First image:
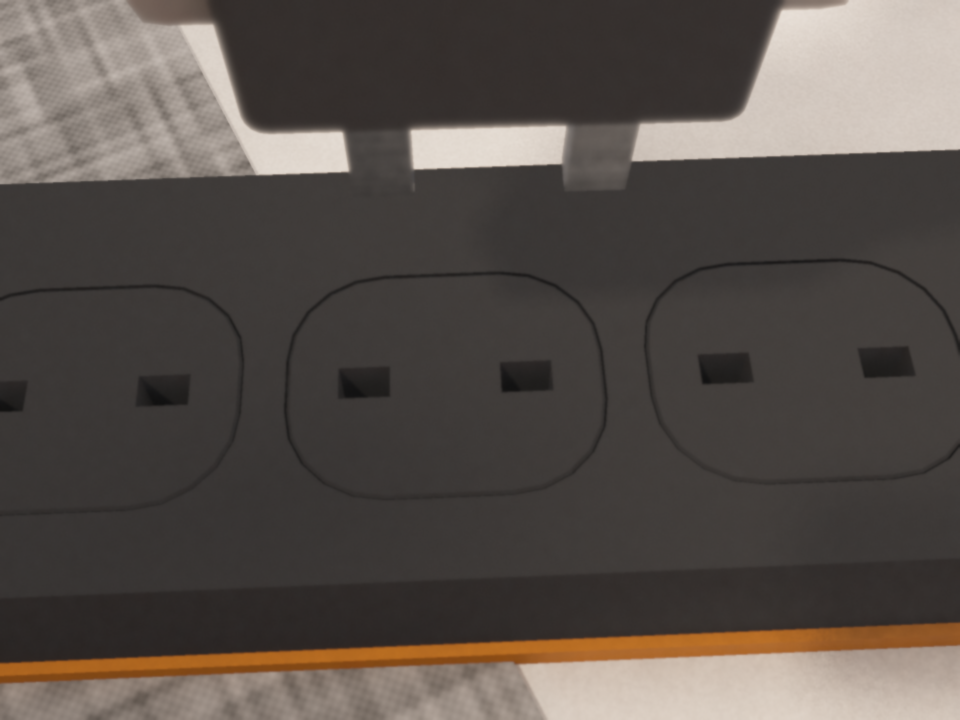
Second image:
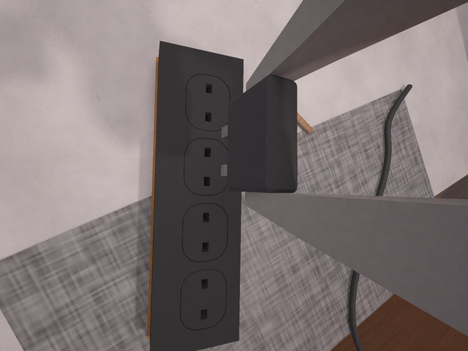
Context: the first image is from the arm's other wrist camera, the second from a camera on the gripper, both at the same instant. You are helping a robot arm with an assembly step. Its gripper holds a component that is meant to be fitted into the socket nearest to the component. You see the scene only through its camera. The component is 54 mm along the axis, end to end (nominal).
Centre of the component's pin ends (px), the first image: [488, 179]
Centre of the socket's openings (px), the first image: [445, 379]
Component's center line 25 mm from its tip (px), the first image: [493, 22]
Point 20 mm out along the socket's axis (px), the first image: [440, 297]
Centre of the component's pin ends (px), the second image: [223, 152]
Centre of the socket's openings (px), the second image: [207, 166]
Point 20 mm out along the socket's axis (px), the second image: [214, 164]
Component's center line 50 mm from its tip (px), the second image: [277, 135]
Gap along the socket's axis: 41.8 mm
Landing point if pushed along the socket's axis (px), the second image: [207, 159]
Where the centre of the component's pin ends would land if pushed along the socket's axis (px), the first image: [488, 375]

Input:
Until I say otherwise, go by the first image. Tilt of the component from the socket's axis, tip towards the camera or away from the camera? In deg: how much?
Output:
Away, 7.1°

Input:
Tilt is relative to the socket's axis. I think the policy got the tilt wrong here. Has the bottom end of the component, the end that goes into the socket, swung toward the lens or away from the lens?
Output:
away

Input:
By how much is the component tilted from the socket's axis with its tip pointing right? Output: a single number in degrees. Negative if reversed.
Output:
-0.8

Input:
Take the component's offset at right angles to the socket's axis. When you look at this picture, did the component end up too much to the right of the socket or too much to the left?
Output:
right

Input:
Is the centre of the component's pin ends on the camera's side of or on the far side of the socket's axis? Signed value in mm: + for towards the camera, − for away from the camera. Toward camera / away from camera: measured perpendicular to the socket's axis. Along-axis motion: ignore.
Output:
-0.3
